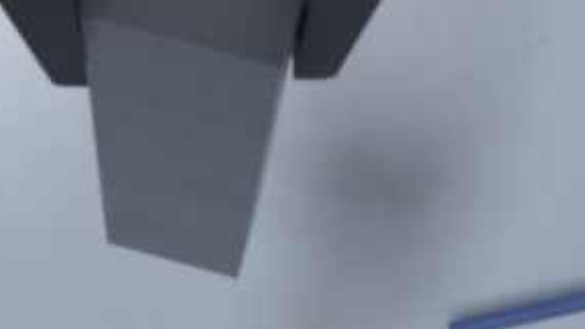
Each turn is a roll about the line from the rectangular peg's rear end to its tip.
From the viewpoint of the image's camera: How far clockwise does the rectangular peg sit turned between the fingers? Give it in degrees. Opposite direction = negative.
+17.1
